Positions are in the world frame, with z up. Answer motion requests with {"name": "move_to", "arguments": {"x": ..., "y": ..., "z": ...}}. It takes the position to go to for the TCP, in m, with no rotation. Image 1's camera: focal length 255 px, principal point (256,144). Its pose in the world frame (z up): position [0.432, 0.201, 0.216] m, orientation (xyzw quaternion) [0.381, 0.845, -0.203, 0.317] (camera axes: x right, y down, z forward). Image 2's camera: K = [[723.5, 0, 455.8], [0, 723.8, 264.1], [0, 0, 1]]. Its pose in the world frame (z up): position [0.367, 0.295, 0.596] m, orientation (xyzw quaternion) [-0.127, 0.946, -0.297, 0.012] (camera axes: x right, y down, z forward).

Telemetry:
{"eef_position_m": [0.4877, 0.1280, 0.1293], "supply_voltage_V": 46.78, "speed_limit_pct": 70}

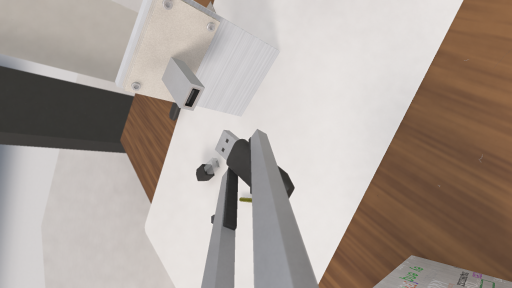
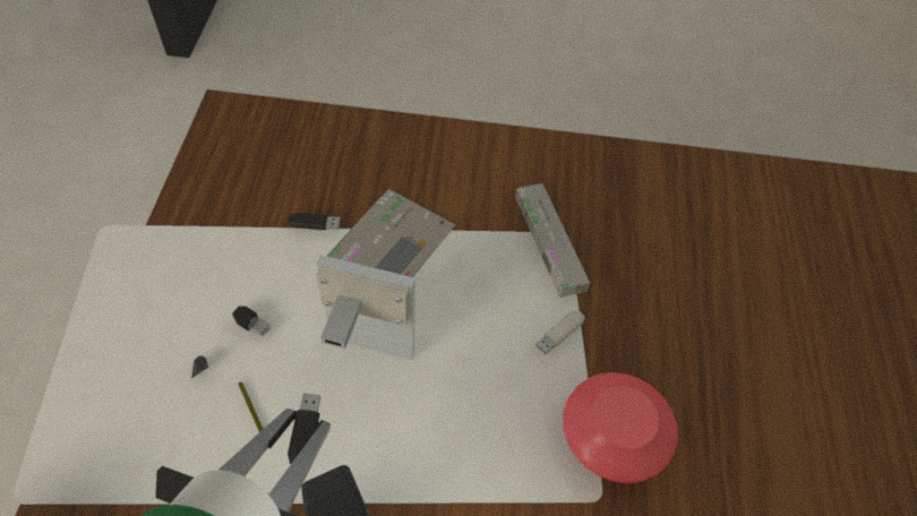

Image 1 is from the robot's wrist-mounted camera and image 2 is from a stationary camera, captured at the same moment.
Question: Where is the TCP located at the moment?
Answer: [0.4877, 0.1280, 0.1293]
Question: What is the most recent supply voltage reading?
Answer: 46.78 V
